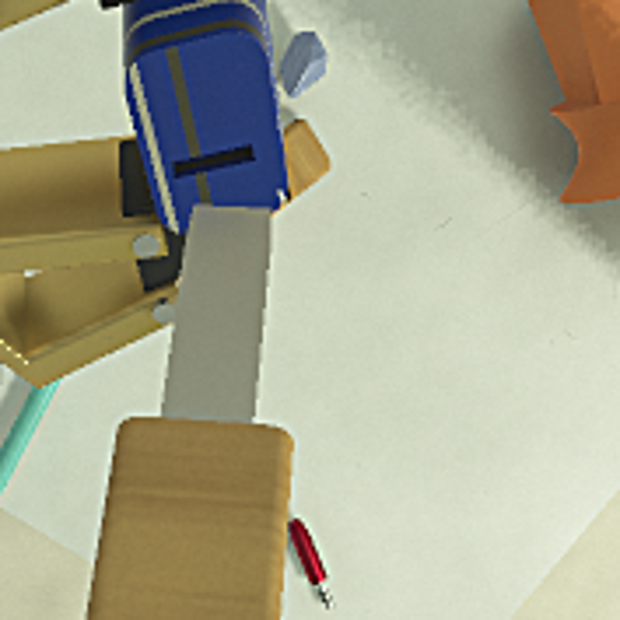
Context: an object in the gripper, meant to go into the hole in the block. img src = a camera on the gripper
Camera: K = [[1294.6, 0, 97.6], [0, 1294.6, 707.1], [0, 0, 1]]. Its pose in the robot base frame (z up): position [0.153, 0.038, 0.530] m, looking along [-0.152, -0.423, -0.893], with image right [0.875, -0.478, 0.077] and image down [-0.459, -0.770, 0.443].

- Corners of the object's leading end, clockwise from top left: x=193, y=204, x=272, y=208, x=271, y=214, x=193, y=210
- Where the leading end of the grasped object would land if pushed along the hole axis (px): x=225, y=117
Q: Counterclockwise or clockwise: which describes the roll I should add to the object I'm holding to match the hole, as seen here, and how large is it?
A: Counterclockwise, 12°.
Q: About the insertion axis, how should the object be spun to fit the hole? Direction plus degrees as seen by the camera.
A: CCW 12°
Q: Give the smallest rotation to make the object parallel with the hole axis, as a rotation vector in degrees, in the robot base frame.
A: [3, 6, 4]
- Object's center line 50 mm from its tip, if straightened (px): x=256, y=499
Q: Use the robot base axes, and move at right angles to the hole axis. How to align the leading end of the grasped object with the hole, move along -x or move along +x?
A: -x
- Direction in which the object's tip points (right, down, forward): [0.13, -0.86, 0.50]
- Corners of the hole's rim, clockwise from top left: x=170, y=162, x=252, y=144, x=255, y=160, x=174, y=179
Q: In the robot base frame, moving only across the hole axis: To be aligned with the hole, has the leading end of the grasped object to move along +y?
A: No
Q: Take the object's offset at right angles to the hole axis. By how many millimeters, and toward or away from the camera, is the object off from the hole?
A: 7 mm toward the camera.
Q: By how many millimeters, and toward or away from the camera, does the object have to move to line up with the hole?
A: 7 mm away from the camera.
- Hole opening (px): x=212, y=161
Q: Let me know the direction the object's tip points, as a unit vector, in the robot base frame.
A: [0.43, 0.38, -0.82]
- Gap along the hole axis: 20 mm
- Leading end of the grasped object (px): x=232, y=209
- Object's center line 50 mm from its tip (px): x=198, y=496
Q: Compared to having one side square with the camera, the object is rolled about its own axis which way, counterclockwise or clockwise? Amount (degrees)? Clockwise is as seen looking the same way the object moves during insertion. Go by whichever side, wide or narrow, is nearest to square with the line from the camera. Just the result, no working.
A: Counterclockwise, 3°
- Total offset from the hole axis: 7 mm
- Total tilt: 8°
